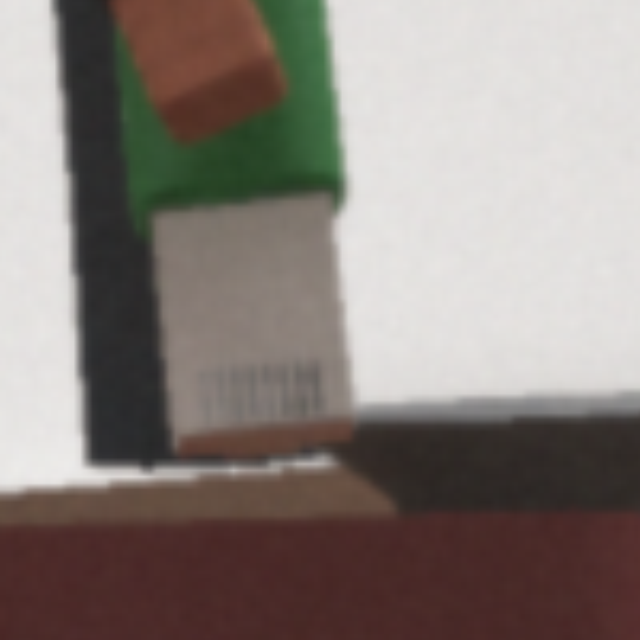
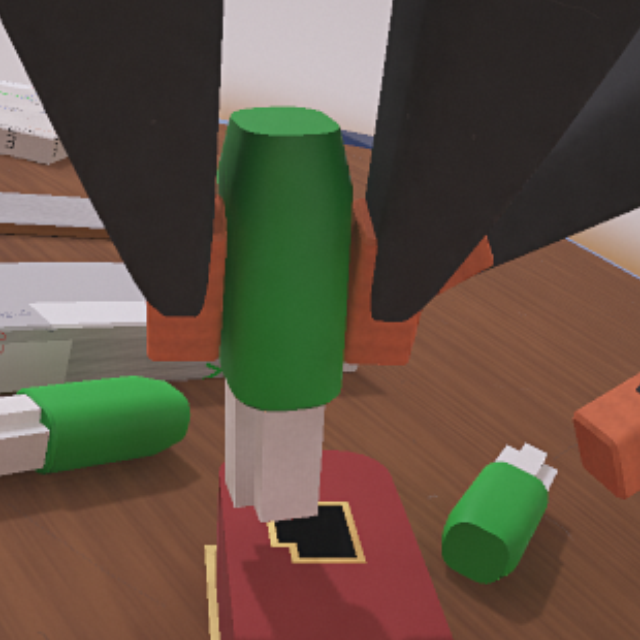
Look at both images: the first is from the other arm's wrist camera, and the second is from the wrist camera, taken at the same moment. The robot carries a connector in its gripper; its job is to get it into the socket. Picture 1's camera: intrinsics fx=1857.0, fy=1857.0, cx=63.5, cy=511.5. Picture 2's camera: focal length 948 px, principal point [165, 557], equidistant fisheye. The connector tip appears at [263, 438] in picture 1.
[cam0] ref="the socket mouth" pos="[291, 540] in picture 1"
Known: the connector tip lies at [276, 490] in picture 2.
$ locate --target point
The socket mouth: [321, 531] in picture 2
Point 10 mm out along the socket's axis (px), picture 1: [289, 377]
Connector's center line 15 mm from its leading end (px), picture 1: [240, 217]
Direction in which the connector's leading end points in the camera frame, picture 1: [0.08, 0.98, -0.19]
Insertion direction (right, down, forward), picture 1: [0.00, 0.99, -0.12]
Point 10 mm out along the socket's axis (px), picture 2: [329, 460]
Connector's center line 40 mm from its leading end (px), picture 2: [283, 155]
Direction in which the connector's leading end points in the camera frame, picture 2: [0.04, 0.76, 0.65]
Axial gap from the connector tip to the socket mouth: 7 mm
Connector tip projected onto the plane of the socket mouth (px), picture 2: [272, 542]
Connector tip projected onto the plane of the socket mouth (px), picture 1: [264, 551]
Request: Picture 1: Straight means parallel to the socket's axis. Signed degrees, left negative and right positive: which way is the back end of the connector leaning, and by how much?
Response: -5°
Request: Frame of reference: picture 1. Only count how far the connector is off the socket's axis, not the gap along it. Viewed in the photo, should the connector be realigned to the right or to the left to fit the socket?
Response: Right
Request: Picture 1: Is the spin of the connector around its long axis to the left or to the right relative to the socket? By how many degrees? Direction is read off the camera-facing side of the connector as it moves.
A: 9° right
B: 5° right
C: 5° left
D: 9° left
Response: A
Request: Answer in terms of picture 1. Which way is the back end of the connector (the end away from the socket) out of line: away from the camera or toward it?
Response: Away from the camera
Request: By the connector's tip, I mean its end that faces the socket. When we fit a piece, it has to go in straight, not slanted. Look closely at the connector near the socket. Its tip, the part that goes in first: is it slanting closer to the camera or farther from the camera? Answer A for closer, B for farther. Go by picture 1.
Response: A
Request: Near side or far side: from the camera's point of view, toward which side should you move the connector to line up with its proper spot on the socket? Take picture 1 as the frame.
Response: Near side
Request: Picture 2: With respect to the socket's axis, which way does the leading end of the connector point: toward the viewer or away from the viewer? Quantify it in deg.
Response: Away, 6°
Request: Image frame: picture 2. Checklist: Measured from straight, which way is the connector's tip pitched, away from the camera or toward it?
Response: The tip is pitched 6° away from the camera.
